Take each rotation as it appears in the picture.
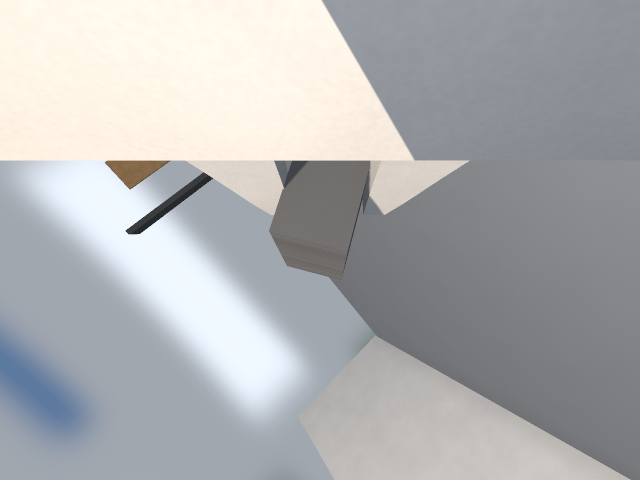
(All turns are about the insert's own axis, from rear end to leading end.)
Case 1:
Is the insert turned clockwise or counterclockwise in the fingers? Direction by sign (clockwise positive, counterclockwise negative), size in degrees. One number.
15
